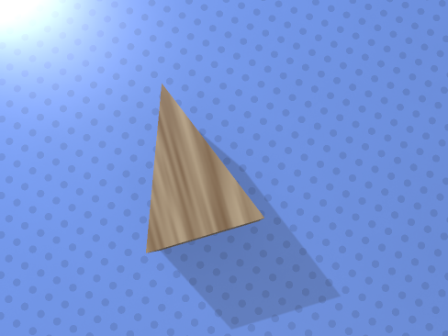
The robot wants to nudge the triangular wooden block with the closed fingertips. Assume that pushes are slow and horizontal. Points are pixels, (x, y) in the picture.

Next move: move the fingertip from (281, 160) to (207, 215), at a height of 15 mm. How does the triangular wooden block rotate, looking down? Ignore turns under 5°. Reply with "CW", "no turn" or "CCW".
CW
